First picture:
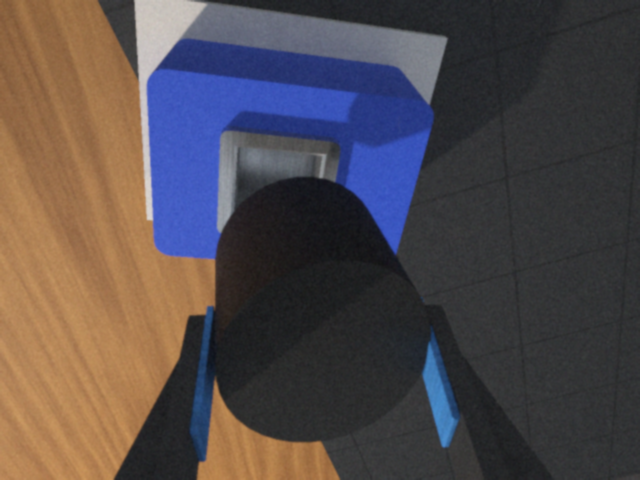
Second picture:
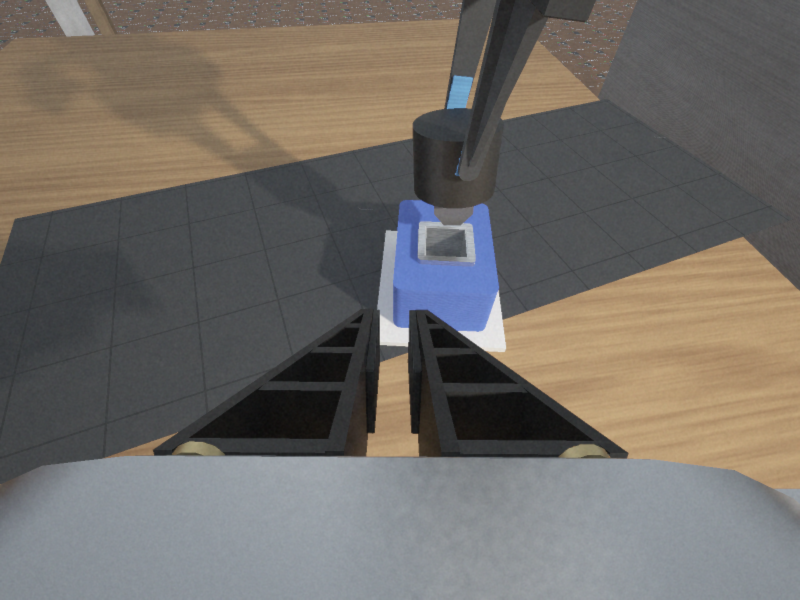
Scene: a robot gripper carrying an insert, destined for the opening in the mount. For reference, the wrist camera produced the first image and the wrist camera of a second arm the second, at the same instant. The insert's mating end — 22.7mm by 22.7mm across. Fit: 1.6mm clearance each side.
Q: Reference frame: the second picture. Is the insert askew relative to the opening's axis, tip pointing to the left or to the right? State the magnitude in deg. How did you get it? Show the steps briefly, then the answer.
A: Tip at [452, 220]
50 mm back along its center line: [456, 141]
If it were straight, that would be at [463, 145]
The difference has a component of 7.7 px to the left
At about 1.91 px/mm, that's 7.7 / 1.91 = 4.0 mm
Its back end leans asin(4.0 / 50) = 5° that way, so its tip points to the right
Answer: 5° right
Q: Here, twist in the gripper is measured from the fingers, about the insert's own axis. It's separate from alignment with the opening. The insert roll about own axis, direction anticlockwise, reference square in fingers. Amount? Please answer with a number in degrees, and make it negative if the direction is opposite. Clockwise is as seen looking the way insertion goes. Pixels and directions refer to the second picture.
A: -9
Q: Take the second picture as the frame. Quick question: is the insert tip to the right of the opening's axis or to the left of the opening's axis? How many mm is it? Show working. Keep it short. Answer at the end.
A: Tip at [452, 220], opening at [446, 240]
Gap along the axis ≈ 14.1 mm
Pushed straight in, it lands at [449, 237]
Its miss has a component of 2.7 px to the right
Scale that way ≈ 1.54 px/mm
Offset = 2.7 / 1.54 = 1.8 mm
Answer: 1.8 mm right
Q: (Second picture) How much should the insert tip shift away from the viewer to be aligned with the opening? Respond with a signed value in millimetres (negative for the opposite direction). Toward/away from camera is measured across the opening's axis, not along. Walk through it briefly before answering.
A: The second picture: tip at [452, 220], opening at [446, 240]
The first picture: tip at [288, 220], opening at [276, 190]
Let g be the gap along the axis, d the offset away from the second picture's camera, and s the offset to the right in the second picture
s ≈ 1.7 mm
In the second picture it looks 13.0 mm out along the axis: 0.73 g + 0.68 d = 13.0
In the first picture it looks 3.4 mm across the axis (right is positive): 0.98 d - 0.22 s = 3.4
Solving: g = 14.2 mm, d = 3.9 mm
Answer: -3.9
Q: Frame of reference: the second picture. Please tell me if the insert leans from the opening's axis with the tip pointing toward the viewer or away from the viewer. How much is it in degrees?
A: 5° toward
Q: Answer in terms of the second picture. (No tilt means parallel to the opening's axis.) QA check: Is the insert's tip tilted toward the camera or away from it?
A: The tip is tilted 5° toward the camera.
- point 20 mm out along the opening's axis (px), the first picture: [276, 223]
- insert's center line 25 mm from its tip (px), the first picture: [300, 266]
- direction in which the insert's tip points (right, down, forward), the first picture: [-0.18, -0.50, 0.85]
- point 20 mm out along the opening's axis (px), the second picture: [449, 216]
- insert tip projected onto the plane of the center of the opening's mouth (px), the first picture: [287, 197]
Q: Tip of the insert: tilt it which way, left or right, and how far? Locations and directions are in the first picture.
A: 6° to the right
